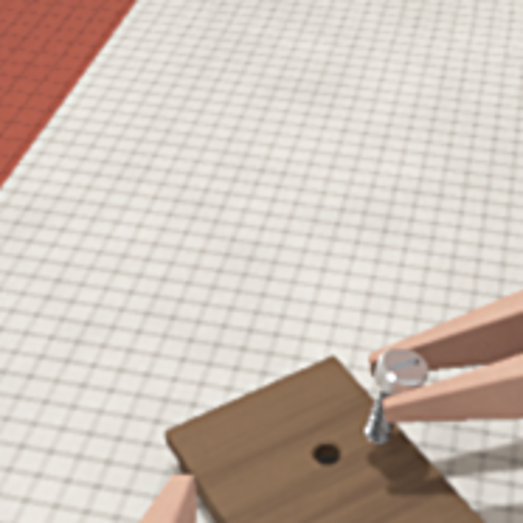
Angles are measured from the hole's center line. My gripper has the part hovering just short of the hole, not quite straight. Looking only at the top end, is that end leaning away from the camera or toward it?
Away from the camera.

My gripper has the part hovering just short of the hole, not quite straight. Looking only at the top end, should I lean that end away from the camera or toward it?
Toward the camera.

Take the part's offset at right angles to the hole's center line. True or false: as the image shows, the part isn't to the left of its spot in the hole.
True

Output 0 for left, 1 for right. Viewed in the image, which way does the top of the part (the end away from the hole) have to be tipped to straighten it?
0
